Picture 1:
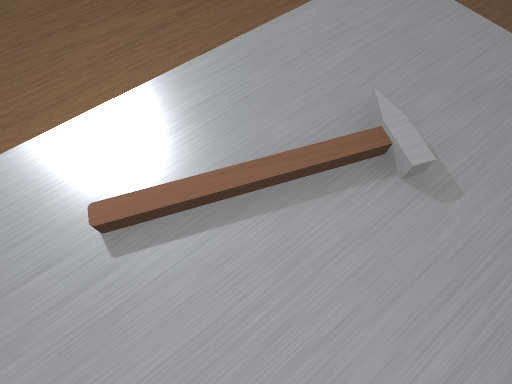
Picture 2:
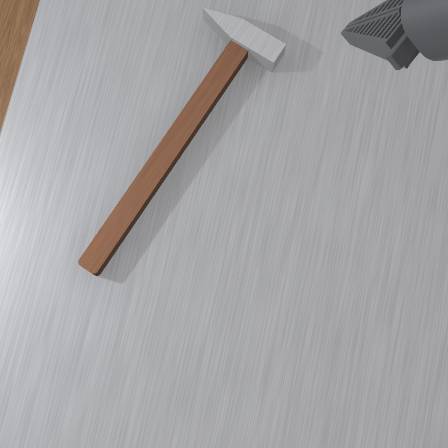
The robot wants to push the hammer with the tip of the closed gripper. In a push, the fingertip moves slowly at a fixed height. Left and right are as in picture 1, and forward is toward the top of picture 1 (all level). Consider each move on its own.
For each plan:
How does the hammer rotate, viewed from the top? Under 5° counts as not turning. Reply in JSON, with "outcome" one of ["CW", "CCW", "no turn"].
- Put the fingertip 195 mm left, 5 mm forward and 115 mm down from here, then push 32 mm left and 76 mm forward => {"outcome": "CW"}
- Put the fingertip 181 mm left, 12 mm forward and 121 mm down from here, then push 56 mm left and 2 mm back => {"outcome": "no turn"}
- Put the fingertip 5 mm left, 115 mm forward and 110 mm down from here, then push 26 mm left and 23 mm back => {"outcome": "no turn"}
